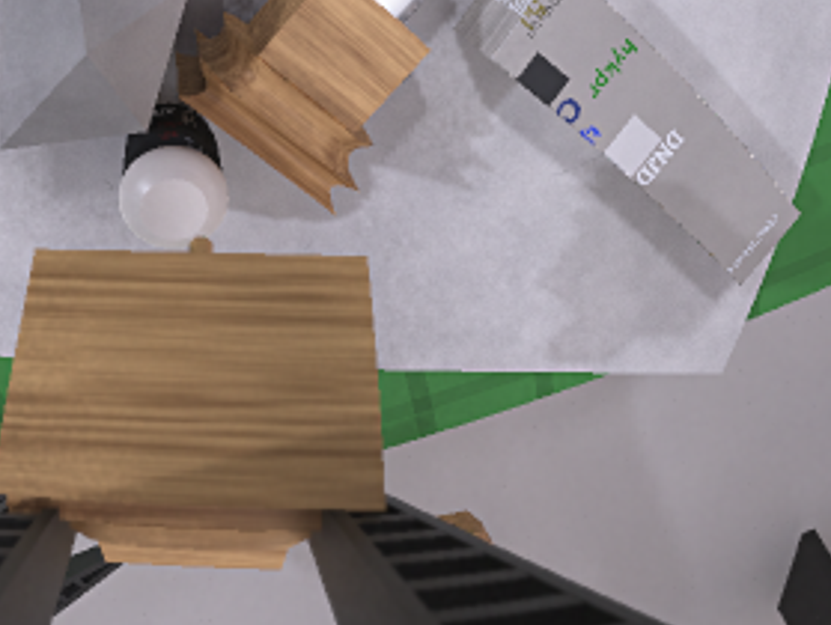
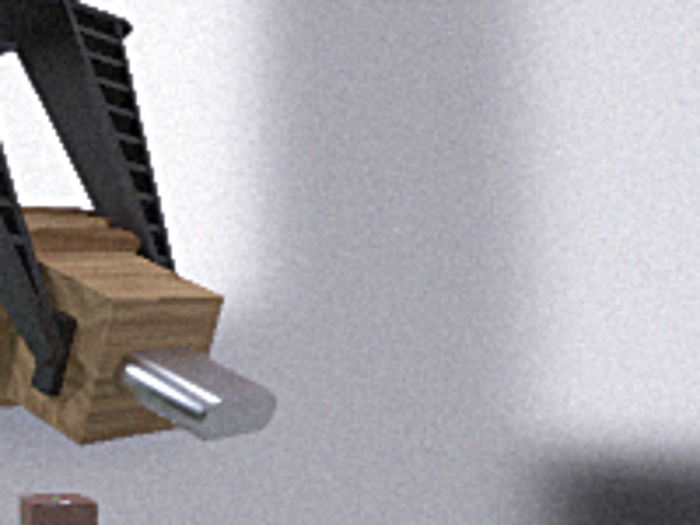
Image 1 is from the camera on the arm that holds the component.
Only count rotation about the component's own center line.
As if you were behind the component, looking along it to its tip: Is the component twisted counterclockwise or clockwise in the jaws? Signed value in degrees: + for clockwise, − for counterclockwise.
+5

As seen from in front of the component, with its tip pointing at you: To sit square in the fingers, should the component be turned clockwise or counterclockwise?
Clockwise

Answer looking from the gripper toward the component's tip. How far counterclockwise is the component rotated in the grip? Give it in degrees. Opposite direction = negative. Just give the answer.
-5

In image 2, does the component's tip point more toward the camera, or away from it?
Toward

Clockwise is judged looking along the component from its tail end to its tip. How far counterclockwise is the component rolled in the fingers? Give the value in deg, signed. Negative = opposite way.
-5
